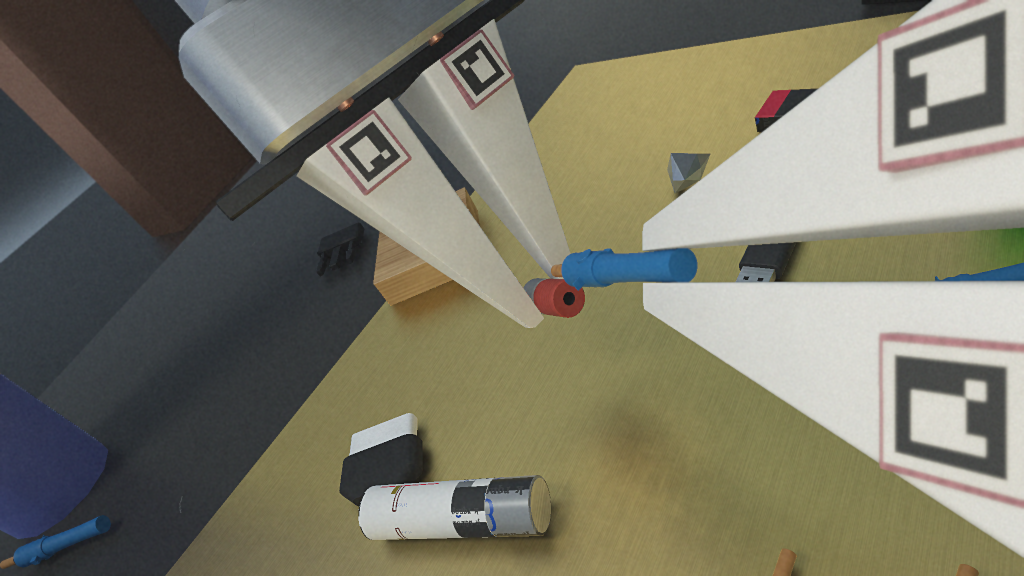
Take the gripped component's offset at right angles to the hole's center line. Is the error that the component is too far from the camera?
No

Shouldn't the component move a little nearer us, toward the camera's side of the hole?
No

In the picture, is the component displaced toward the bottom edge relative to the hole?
No

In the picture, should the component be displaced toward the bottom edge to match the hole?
Yes

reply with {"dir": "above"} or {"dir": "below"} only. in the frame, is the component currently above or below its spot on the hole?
{"dir": "above"}
